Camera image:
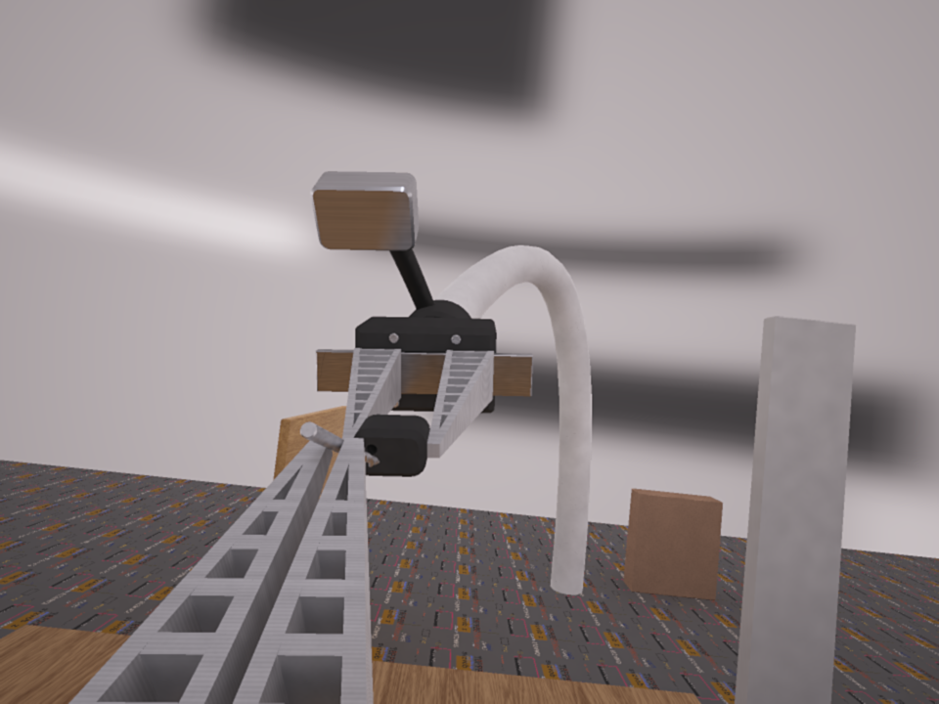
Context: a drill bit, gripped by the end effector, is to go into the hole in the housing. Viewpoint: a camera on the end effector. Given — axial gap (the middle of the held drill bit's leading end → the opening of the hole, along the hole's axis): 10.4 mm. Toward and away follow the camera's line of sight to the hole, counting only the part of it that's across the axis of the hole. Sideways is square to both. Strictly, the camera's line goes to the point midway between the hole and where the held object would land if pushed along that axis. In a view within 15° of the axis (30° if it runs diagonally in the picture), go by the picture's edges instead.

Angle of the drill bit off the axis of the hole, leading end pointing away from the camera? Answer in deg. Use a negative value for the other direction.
26
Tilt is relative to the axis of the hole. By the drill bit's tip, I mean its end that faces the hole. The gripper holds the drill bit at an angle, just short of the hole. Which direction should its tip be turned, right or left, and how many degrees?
Left, 15 degrees
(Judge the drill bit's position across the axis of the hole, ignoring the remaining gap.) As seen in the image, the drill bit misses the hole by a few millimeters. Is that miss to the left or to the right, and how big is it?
To the right, 2.5 mm
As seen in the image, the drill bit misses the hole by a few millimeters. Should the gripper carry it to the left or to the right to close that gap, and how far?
To the left, 2.5 mm
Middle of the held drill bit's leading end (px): [373, 462]
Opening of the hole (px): [371, 449]
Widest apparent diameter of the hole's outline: 11 px
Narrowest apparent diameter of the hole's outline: 10 px
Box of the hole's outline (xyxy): [366, 444, 377, 454]
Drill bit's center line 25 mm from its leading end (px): [352, 452]
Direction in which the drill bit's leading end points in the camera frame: [0.05, 0.31, 0.95]
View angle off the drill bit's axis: 14 degrees
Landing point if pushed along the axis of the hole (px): [380, 449]
